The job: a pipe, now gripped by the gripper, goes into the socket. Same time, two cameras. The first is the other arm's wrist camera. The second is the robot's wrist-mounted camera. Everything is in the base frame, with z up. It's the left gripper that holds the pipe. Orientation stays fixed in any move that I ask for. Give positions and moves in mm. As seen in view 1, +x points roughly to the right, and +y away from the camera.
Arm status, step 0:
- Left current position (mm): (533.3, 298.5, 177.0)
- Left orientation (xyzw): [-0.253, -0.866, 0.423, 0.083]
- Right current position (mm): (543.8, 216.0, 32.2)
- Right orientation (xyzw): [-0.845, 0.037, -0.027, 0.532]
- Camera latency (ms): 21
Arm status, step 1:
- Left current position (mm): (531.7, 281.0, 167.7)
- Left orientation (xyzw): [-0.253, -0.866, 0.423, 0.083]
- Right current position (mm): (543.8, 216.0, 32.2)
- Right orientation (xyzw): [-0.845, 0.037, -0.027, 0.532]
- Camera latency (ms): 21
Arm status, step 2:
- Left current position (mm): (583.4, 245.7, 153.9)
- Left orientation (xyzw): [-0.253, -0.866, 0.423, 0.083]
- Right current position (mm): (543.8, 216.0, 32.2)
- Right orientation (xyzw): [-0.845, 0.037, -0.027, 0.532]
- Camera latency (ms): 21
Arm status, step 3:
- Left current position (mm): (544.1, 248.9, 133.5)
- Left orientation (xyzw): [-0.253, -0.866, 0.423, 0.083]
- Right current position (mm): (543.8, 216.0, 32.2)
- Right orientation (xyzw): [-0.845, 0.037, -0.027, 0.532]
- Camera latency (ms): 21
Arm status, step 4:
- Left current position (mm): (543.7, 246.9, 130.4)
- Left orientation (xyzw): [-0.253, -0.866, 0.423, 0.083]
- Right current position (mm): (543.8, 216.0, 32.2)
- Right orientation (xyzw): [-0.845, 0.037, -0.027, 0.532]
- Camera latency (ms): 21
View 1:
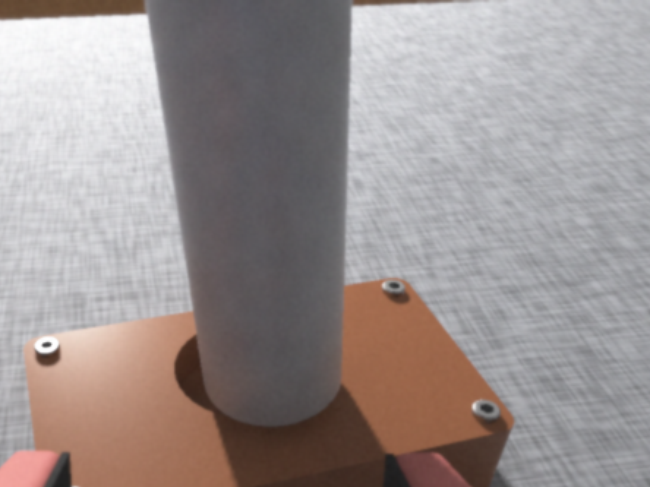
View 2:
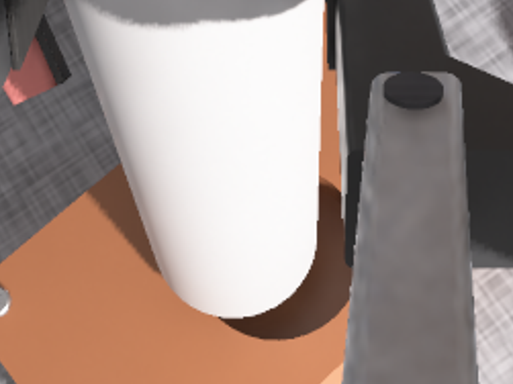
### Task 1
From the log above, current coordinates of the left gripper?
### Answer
(543.7, 246.9, 130.4)
